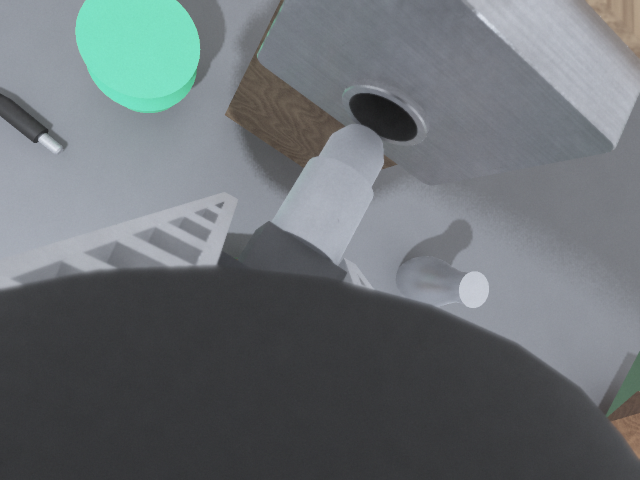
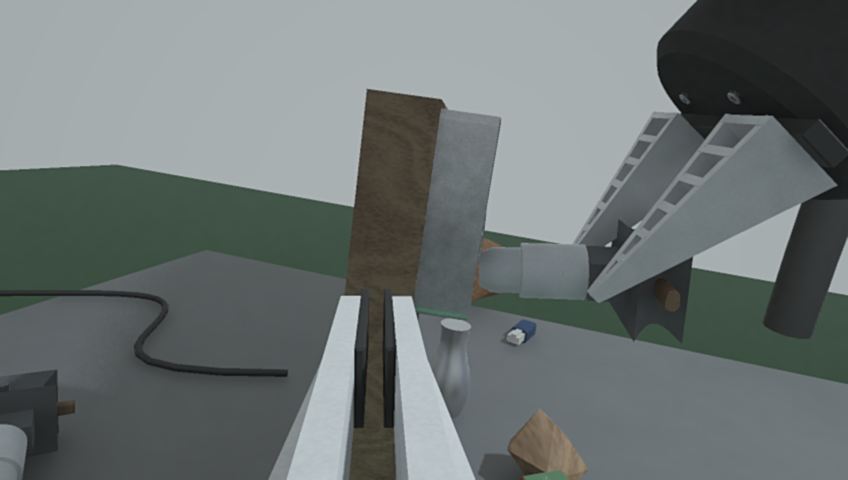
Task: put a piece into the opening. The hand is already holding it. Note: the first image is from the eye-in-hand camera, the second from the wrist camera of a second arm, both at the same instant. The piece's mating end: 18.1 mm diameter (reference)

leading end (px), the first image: (363, 139)
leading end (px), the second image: (479, 269)
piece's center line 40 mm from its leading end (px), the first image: (301, 249)
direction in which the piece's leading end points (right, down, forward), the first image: [0.46, -0.83, 0.31]
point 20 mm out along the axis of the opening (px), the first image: (348, 180)
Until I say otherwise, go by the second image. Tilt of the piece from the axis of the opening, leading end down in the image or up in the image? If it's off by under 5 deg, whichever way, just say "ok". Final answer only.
down
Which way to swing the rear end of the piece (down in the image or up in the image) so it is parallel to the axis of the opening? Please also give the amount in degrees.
down, 7 deg
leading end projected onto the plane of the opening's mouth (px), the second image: (475, 268)
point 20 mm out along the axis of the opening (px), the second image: (532, 242)
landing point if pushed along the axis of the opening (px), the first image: (365, 135)
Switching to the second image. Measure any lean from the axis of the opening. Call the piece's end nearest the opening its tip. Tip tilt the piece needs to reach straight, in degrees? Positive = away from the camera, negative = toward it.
-5°
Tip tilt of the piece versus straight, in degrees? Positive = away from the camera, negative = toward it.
+5°
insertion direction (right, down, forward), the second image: [-0.99, -0.15, 0.04]
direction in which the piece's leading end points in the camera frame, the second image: [-0.99, -0.02, 0.13]
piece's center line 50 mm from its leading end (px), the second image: (608, 272)
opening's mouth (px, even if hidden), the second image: (481, 235)
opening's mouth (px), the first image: (382, 118)
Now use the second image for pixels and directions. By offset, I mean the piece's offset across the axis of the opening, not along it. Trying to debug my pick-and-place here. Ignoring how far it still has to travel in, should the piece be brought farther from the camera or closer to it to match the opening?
Closer
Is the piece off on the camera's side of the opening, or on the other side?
the other side
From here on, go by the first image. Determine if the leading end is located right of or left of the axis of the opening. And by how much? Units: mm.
left, 2 mm
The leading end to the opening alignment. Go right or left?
right
